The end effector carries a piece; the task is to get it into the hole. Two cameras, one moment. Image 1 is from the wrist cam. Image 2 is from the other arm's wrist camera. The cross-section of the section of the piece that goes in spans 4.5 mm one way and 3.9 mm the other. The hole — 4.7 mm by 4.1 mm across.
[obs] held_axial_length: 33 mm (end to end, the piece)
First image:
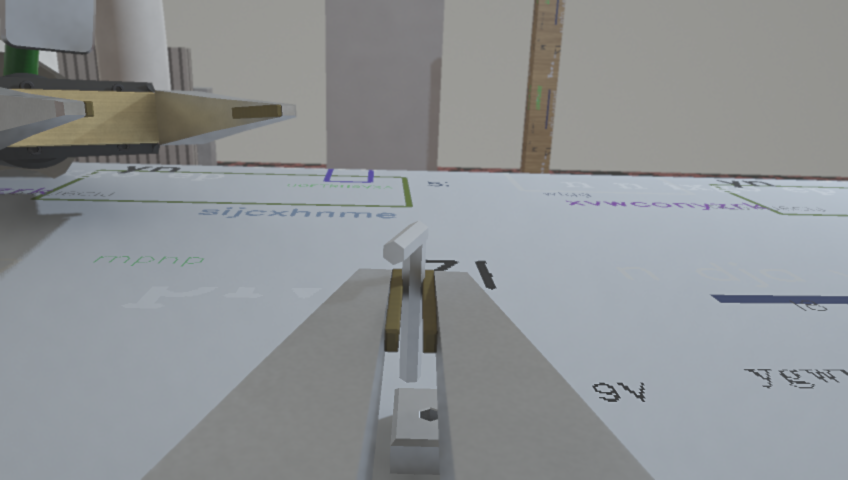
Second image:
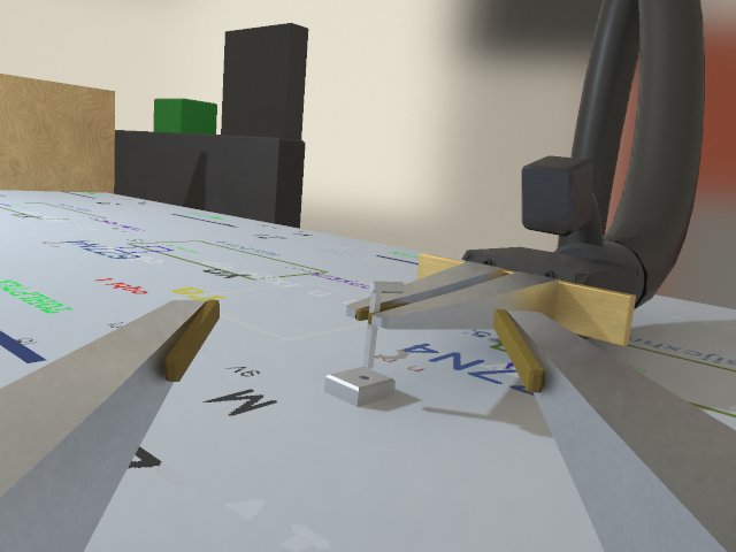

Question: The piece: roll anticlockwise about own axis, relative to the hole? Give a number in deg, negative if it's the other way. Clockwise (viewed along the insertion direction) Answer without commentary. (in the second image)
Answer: -19

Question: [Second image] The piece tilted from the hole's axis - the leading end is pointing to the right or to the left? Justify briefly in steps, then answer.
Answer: Leading end at (367, 367)
30 mm back along its center line: (376, 289)
If it were straight, that would be at (374, 289)
The difference has a component of 2.2 px to the right
At about 2.7 px/mm, that's 2.2 / 2.7 = 0.8 mm
Its back end leans asin(0.8 / 30) = 2° that way, so its leading end points to the left
Answer: Left

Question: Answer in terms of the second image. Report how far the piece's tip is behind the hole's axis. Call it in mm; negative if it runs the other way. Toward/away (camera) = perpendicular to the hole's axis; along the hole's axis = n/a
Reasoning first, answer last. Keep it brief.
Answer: The second image: leading end at (367, 367), hole at (365, 377)
The first image: leading end at (409, 378), hole at (430, 414)
Let g be the gap along the axis, d the offset away from the second image's camera, and s the offset to the right in the second image
s ≈ 0.8 mm
In the second image it looks 3.9 mm out along the axis: 0.94 g + 0.33 d = 3.9
In the first image it looks -4.4 mm across the axis (right is positive): 0.71 d - 0.7 s = -4.4
Solving: g = 6.0 mm, d = -5.4 mm
Answer: -5.4

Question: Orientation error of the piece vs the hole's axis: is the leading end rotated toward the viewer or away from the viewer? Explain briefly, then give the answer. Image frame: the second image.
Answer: Leading end at (367, 367)
30 mm back along its center line: (376, 289)
If it were straight, that would be at (374, 289)
The difference has a component of 0.4 px away from the viewer
At about 0.52 px/mm, that's 0.4 / 0.52 = 0.8 mm
Its back end leans asin(0.8 / 30) = 2° that way, so its leading end points toward the viewer
Answer: Toward
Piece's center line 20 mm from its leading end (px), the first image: (413, 288)
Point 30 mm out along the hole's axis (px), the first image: (436, 274)
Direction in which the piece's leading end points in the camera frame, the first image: [-0.04, 0.94, 0.33]
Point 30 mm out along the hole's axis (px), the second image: (371, 302)
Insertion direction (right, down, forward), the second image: [-0.08, 0.98, 0.17]
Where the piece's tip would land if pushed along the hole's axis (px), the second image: (366, 382)
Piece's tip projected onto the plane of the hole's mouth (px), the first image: (409, 404)
